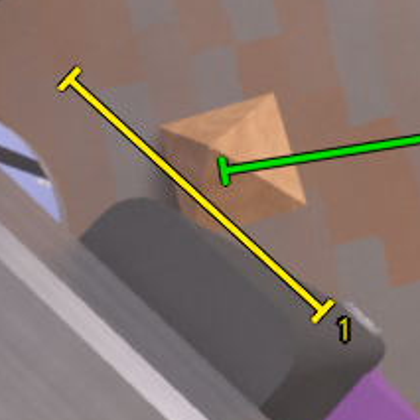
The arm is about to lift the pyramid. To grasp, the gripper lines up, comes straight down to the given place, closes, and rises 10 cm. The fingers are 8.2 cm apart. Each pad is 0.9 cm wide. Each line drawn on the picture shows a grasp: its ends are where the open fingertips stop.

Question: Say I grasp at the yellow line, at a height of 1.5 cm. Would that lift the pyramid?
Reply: No.
